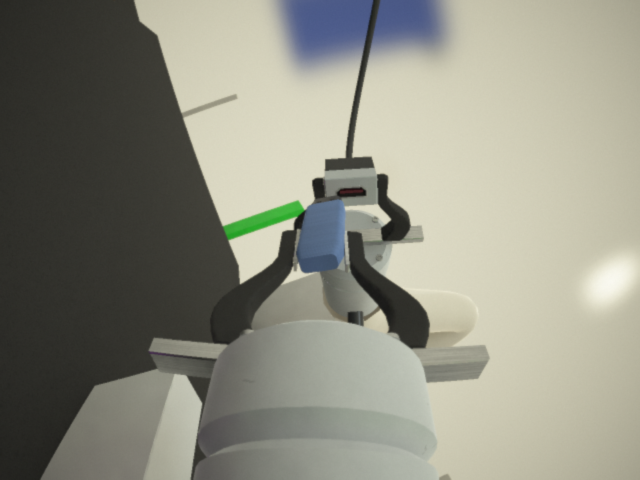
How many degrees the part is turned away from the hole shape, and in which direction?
9° counterclockwise
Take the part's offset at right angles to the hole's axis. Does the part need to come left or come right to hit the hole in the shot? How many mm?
Right, 11.9 mm
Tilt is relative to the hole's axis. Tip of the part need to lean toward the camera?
Yes
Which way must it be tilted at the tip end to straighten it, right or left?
left
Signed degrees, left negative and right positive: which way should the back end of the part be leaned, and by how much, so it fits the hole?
+3°
